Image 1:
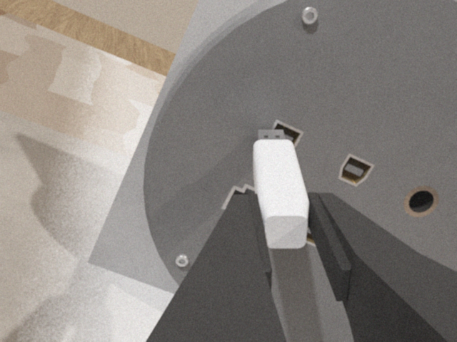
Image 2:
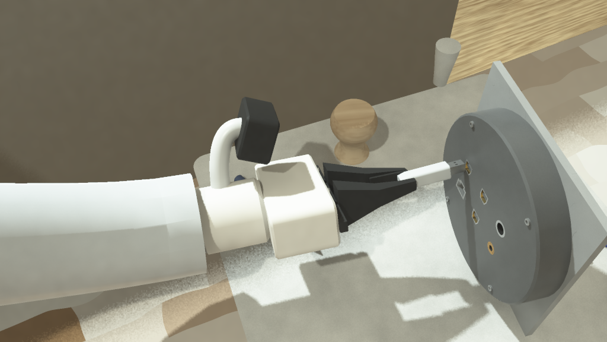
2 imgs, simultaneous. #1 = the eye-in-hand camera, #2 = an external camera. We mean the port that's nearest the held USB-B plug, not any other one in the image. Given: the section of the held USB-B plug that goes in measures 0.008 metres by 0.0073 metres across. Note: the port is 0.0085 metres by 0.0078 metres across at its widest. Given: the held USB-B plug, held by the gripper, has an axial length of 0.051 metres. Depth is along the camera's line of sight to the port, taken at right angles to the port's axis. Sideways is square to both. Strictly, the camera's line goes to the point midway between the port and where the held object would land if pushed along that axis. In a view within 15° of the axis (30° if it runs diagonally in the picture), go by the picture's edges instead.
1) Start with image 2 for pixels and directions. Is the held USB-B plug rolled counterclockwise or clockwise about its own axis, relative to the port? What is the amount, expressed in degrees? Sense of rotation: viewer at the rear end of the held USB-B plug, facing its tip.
Counterclockwise, 26 degrees
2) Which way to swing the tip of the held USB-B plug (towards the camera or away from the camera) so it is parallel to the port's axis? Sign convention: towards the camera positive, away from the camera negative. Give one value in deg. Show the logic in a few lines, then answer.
If it were straight, the held USB-B plug would be seen about 67° from end-on
It's seen about 71° from end-on
Its rear end leans 71 - 67 = 4° away from the camera, so its tip points towards the camera
Answer: -4
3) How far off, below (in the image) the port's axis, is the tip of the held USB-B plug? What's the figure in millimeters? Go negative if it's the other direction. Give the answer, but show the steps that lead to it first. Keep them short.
Tip at (463, 165), port at (468, 168)
Gap along the axis ≈ 1.8 mm
Pushed straight in, it lands at (465, 165)
Its miss has a component of 3.2 px up in the image
Scale that way ≈ 1.32 px/mm
Offset = 3.2 / 1.32 = 2.4 mm
Answer: -2.4
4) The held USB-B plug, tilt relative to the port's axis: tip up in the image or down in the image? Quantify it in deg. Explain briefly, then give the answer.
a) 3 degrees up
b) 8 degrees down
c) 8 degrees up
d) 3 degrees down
Tip at (463, 165)
30 mm back along its center line: (425, 175)
If it were straight, that would be at (425, 173)
The difference has a component of 2.1 px down in the image
At about 1.32 px/mm, that's 2.1 / 1.32 = 1.6 mm
Its rear end leans asin(1.6 / 30) = 3° that way, so its tip points up in the image
Answer: a
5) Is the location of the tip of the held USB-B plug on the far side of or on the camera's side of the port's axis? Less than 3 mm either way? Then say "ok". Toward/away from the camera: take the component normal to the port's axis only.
Far side
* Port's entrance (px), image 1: (283, 138)
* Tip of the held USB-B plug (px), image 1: (270, 139)
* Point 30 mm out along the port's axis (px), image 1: (299, 175)
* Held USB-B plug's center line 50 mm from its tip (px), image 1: (285, 230)
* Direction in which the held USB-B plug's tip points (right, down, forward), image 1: [0.01, -0.47, 0.88]
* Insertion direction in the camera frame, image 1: [-0.03, -0.39, 0.92]
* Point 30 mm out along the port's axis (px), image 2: (430, 175)
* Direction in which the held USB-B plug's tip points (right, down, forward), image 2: [0.97, -0.25, 0.05]
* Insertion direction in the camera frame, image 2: [0.97, -0.19, 0.12]
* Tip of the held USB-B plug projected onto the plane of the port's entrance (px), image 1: (269, 138)
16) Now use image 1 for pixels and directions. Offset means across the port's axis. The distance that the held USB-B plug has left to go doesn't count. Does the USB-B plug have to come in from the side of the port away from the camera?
No
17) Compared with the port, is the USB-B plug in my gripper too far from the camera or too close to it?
It's too close to the camera.
